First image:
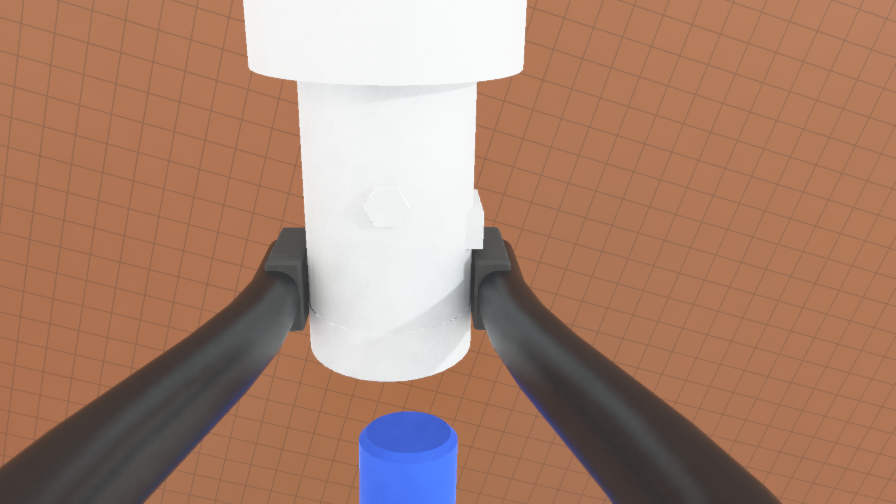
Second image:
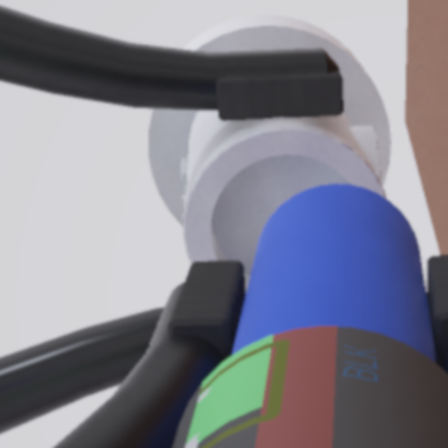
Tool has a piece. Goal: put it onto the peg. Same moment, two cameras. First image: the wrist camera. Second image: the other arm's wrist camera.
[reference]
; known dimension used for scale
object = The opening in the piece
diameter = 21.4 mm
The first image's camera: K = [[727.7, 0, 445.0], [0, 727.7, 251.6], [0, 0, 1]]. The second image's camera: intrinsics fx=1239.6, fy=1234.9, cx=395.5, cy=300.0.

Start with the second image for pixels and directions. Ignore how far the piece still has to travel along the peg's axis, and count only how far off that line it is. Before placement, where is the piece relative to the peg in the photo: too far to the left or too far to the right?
It's too far to the left.
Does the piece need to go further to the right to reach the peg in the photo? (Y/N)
Y
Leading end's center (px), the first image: (391, 340)
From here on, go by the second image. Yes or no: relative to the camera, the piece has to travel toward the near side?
Yes
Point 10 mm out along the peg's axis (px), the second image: (339, 233)
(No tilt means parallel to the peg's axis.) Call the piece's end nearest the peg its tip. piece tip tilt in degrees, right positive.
6
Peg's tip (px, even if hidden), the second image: (338, 259)
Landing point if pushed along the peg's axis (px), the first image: (390, 450)
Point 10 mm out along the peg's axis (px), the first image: (409, 385)
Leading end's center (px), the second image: (288, 229)
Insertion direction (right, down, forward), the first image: [-0.03, 0.97, 0.25]
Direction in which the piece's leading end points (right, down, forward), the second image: [0.14, 0.35, -0.93]
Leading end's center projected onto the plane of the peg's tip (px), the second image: (278, 286)
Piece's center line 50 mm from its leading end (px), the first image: (387, 59)
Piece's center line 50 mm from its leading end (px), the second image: (270, 146)
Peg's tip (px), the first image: (408, 431)
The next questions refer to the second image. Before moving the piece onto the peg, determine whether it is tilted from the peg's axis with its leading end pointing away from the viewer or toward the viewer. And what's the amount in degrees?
Toward, 2°
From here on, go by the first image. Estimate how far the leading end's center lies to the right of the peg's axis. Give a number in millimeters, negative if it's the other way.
-3.5
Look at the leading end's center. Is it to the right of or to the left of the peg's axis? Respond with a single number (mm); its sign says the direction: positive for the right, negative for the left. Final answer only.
-3.5
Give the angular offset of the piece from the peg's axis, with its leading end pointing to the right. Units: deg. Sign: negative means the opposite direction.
+1
